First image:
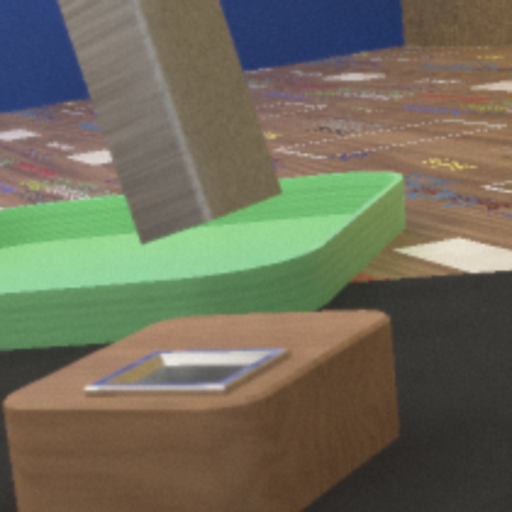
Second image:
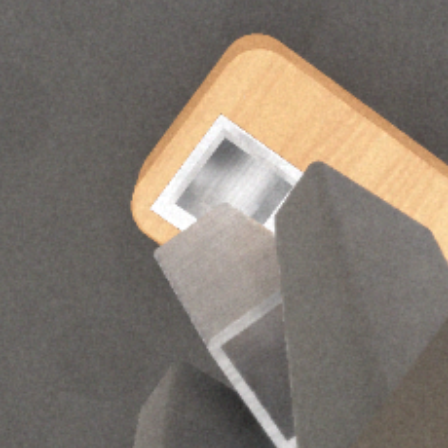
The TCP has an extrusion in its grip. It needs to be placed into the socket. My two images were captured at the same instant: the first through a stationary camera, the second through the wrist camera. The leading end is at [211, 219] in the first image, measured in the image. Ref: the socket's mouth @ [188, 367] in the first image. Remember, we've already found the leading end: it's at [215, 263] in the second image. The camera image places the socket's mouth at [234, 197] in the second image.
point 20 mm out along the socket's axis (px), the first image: [176, 262]
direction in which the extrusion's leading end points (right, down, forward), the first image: [0.34, 0.93, 0.14]
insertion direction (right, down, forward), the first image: [0.15, 0.94, 0.30]
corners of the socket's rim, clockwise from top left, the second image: [224, 139], [294, 188], [243, 254], [174, 206]
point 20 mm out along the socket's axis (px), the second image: [233, 223]
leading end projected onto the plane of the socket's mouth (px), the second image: [217, 224]
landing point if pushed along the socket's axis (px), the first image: [227, 366]
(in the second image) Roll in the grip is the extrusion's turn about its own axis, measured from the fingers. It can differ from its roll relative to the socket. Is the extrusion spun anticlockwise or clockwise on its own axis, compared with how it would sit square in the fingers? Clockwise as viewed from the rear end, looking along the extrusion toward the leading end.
clockwise
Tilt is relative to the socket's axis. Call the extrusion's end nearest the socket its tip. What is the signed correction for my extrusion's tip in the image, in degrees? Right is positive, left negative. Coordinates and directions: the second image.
9°
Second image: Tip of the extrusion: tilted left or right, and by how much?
Left by 9°
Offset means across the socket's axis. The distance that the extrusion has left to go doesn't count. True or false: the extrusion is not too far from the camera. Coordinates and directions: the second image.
False
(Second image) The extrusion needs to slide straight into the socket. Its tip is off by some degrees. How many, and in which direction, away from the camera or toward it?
12 degrees, away from the camera.
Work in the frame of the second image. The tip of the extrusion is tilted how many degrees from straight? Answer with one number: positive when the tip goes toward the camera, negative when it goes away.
-12°
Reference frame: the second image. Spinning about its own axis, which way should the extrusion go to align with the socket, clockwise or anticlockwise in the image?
It should go anticlockwise.
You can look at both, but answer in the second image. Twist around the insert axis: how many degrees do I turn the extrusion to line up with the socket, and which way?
20°, counterclockwise
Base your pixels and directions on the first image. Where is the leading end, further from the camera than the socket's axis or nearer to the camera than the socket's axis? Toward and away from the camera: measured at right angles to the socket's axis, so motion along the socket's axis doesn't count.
nearer
